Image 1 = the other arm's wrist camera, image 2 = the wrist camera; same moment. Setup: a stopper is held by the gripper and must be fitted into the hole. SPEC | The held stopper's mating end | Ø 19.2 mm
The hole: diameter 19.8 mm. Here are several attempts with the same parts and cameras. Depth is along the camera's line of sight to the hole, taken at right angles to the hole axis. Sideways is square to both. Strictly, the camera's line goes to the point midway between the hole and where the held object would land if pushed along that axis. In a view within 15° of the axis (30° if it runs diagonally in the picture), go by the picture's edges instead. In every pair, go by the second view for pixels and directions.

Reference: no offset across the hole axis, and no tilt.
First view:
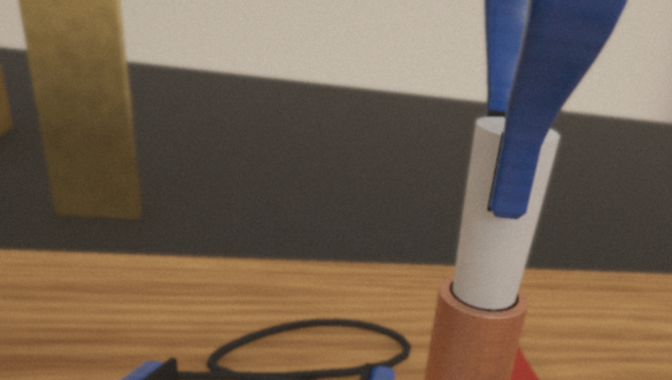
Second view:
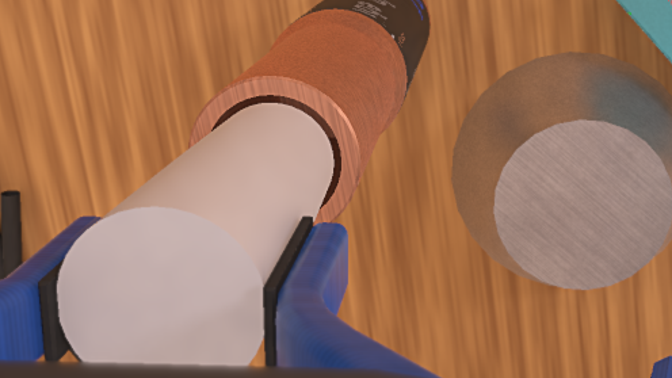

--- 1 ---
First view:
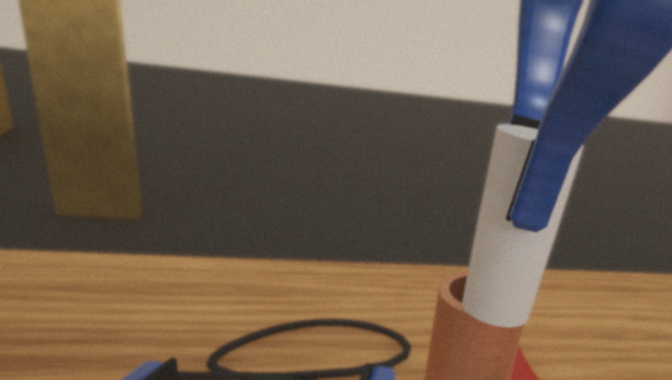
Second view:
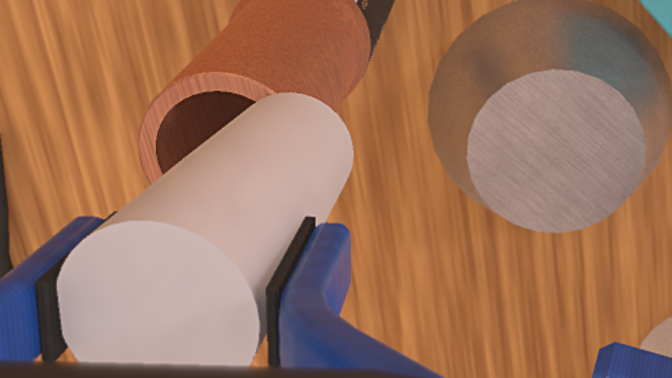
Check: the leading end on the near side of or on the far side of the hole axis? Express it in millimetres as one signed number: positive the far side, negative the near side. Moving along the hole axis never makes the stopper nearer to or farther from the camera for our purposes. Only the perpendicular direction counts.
-6.6
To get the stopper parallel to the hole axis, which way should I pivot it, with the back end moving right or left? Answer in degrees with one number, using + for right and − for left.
+6
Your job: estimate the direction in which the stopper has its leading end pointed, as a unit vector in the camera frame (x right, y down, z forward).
[0.08, -0.28, 0.96]
